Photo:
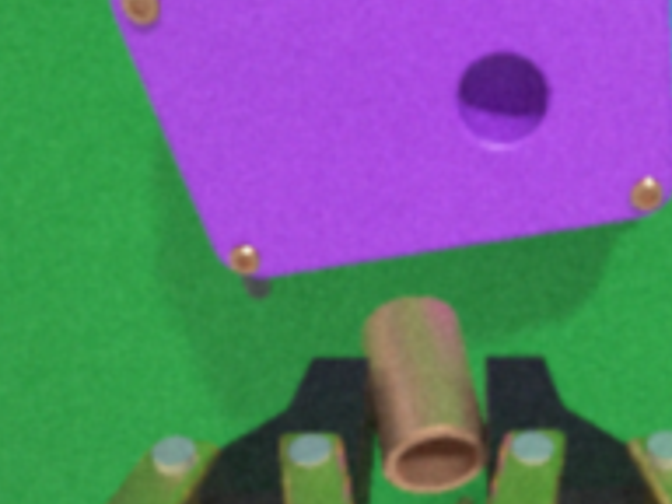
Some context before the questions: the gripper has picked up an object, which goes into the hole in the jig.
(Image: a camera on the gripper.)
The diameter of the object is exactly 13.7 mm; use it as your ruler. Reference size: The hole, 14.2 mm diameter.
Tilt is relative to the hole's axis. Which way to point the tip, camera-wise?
Away from the camera.

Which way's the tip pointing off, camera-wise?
Toward the camera.

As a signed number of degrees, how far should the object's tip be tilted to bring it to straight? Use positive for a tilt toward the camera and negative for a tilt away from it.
-9.8°

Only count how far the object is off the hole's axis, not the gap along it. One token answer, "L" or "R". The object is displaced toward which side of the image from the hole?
L

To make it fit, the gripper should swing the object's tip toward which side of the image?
Right

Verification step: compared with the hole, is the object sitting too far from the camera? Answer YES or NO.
YES
